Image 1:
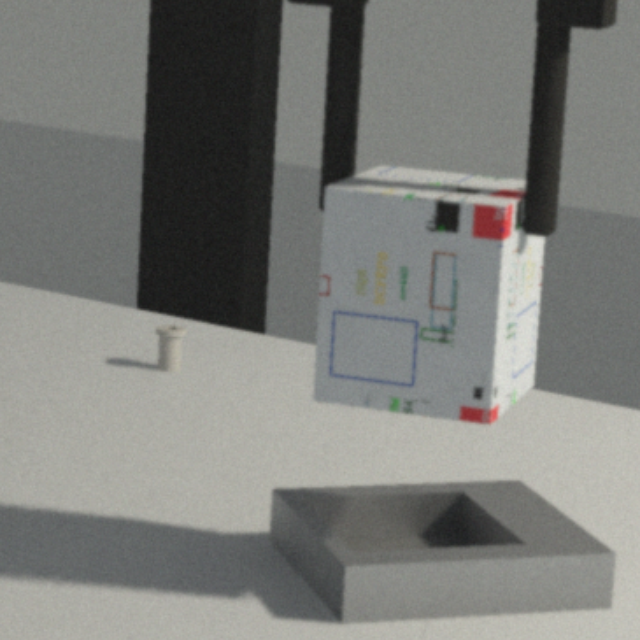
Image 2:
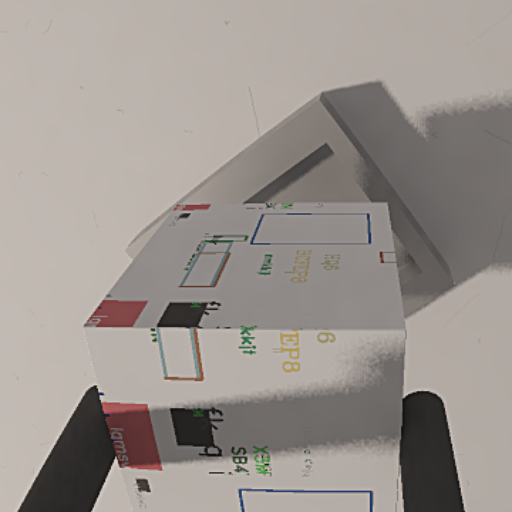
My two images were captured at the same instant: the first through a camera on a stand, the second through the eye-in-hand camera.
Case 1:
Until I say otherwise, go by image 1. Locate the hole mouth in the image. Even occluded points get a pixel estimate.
[410, 520]
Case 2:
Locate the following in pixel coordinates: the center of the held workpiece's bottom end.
[426, 393]
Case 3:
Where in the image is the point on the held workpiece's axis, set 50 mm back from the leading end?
[437, 221]
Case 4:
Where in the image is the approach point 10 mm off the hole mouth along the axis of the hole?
[412, 487]
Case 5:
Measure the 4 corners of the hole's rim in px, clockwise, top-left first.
[300, 497], [462, 491], [526, 543], [353, 551]
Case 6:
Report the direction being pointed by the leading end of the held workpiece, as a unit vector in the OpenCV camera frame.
[-0.06, 0.98, 0.17]
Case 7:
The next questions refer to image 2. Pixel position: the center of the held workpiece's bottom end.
[285, 298]
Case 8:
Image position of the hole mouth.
[309, 254]
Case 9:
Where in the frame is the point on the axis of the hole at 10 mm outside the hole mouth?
[307, 267]
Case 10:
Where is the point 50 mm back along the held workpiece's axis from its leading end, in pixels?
[259, 419]
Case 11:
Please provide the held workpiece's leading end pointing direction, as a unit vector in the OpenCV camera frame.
[0.00, -0.43, 0.90]
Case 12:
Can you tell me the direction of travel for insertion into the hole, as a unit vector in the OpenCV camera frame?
[0.00, -0.43, 0.90]
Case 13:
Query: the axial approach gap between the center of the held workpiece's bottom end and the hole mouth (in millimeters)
40 mm
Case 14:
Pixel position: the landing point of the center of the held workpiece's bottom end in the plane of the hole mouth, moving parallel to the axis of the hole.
[298, 240]
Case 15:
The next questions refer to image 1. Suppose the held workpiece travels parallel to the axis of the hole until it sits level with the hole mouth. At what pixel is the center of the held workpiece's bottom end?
[417, 526]
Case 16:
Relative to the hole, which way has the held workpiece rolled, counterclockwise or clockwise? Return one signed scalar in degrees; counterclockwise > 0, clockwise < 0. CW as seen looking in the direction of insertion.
-36
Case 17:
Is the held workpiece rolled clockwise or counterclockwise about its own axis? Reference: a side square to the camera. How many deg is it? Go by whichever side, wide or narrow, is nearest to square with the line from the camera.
Clockwise, 15°
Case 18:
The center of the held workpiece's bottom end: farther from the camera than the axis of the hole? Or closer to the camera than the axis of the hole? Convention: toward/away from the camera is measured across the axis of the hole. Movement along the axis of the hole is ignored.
Closer
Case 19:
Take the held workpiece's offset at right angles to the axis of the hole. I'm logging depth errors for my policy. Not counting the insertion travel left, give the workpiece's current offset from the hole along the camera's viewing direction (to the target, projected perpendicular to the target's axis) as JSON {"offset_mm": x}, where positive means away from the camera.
{"offset_mm": -6}
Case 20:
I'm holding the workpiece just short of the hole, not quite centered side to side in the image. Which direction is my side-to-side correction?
Leftward.
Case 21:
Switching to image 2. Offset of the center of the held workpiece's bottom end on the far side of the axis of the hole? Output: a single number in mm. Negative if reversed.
-4
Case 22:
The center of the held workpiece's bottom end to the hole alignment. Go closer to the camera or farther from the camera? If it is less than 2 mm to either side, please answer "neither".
Farther
